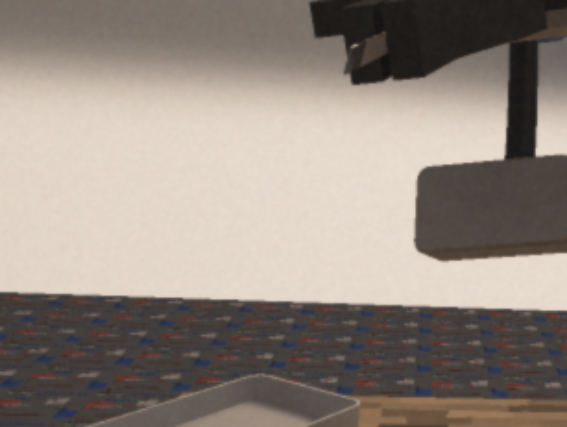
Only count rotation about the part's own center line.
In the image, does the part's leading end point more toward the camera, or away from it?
Toward
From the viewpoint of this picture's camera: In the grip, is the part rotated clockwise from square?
Yes
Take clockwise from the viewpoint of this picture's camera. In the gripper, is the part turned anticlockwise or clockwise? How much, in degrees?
Clockwise, 25°
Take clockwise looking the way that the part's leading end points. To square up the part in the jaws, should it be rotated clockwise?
Yes
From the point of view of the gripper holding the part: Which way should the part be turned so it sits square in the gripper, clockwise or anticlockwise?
Clockwise
